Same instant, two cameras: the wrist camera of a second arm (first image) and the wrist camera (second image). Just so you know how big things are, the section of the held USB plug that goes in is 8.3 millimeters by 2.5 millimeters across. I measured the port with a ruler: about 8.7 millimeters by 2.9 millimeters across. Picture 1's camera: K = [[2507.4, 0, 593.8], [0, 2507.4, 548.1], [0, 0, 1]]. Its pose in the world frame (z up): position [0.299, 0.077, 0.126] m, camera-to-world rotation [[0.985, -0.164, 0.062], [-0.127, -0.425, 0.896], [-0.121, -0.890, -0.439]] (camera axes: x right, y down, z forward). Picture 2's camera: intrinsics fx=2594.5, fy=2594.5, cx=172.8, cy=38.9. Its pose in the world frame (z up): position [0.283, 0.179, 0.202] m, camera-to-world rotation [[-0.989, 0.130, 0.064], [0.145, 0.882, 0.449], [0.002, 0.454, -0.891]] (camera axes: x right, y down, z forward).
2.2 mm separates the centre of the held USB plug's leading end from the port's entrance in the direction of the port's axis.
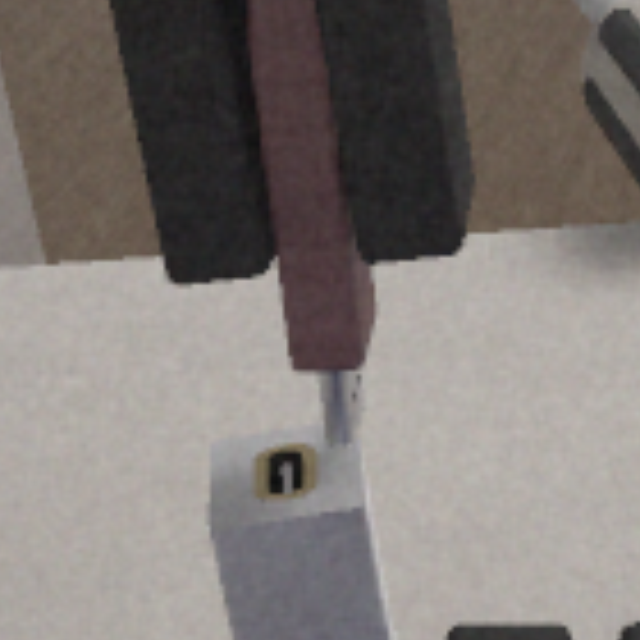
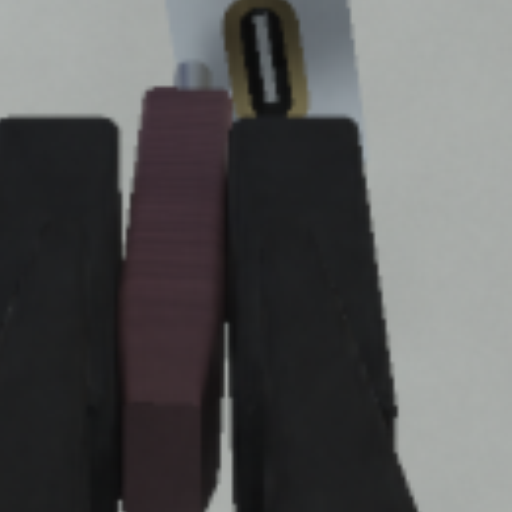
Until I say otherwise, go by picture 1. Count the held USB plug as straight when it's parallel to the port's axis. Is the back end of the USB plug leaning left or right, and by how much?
Right, 3°

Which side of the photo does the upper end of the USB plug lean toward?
The right.

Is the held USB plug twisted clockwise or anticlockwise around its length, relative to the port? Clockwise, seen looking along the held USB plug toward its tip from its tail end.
Clockwise

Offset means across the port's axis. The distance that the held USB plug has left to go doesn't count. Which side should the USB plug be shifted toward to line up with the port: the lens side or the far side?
the lens side

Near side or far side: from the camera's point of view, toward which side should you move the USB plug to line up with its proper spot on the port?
Near side
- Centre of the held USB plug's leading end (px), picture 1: x=345, y=427
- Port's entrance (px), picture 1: x=285, y=472
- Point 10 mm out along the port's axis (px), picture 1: x=262, y=355
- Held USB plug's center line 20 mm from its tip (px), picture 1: x=315, y=185
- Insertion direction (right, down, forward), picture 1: [0.12, 0.89, 0.44]
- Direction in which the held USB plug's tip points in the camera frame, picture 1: [0.07, 0.90, 0.44]
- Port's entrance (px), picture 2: x=266, y=64
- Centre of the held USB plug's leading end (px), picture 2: x=192, y=113
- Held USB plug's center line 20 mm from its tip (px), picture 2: x=178, y=273
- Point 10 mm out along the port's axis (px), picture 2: x=271, y=136
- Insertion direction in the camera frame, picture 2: [0.00, -0.45, 0.89]
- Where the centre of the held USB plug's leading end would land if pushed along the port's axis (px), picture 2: x=192, y=97
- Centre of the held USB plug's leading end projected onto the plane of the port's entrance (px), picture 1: x=350, y=452
